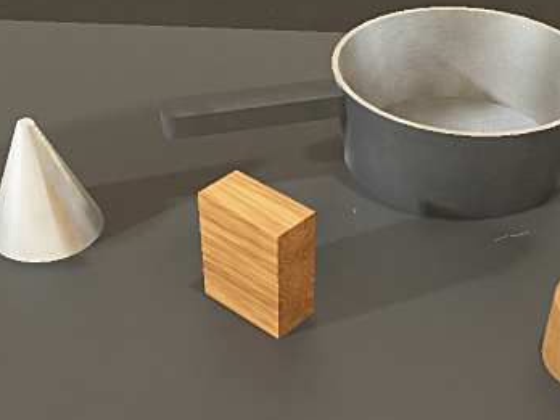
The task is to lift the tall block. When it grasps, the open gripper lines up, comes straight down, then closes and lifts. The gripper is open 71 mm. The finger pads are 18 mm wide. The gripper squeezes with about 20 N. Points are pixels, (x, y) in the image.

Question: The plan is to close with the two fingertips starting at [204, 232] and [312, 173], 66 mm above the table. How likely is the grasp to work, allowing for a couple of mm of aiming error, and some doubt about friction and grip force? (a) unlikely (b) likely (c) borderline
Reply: c
